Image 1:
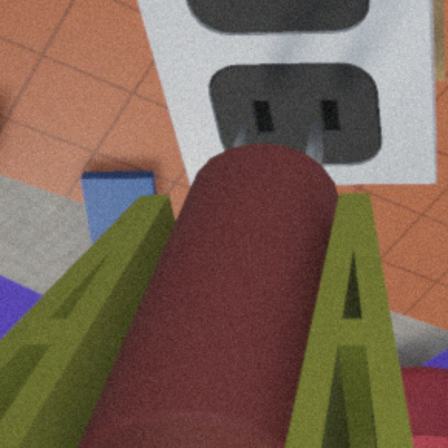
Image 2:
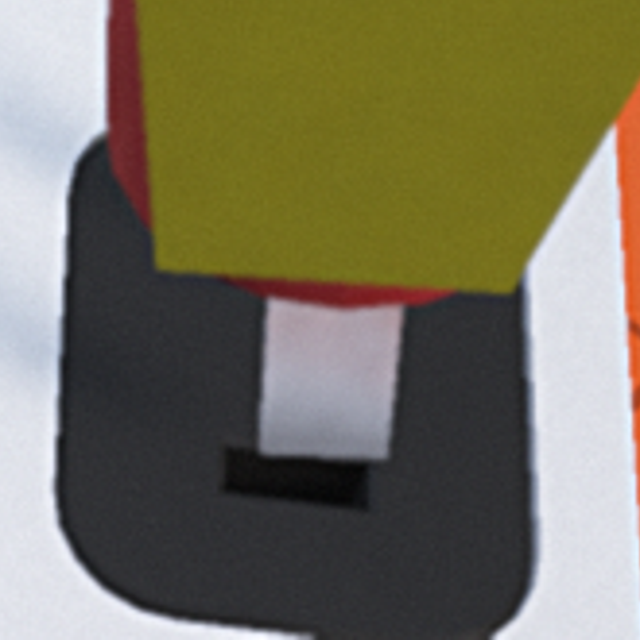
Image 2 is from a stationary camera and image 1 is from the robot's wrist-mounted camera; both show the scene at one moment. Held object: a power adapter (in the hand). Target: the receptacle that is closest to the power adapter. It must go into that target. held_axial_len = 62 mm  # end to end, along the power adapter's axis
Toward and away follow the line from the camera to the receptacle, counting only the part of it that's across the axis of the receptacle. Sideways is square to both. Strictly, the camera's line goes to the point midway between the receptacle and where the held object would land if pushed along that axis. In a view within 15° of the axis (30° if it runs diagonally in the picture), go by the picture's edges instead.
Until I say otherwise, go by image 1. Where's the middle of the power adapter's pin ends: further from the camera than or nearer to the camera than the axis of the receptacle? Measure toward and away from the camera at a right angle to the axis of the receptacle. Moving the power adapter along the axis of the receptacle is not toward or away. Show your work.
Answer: Image 1: tip at (283, 137), receptacle at (296, 117)
Image 2: tip at (321, 343), receptacle at (298, 367)
Let g be the gap along the axis, d the offset away from image 1's camera, and s the offset to the right in image 1
s ≈ -1.6 mm
In image 1 it looks 3.9 mm out along the axis: 0.67 g + 0.74 d + 0.01 s = 3.9
In image 2 it looks 0.6 mm across the axis (right is positive): 1.0 d + 0.01 s = 0.6
Solving: g = 5.2 mm, d = 0.6 mm
Final answer: further

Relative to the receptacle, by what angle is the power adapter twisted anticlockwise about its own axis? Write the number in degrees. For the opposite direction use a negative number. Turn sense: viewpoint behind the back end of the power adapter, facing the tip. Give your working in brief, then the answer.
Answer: Across its tip, its midline runs from (243, 138) to (322, 135)
Matched to the receptacle, that would run from (243, 138) to (322, 135)
So it's rolled about 0°
Final answer: 0

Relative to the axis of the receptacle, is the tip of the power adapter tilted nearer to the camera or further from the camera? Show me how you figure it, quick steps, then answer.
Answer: If it were straight, the power adapter would be seen about 44° from end-on
It's seen about 34° from end-on
Its back end leans 44 - 34 = 10° nearer to the camera, so its tip points further from the camera
Final answer: further
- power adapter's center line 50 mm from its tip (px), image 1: (216, 388)
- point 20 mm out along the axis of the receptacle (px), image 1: (276, 200)
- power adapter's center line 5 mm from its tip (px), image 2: (326, 284)
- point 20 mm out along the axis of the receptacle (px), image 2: (382, 150)
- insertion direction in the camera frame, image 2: [-0.14, 0.66, 0.74]
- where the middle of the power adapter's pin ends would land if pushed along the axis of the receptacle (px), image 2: (301, 395)
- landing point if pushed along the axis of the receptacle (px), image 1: (288, 118)
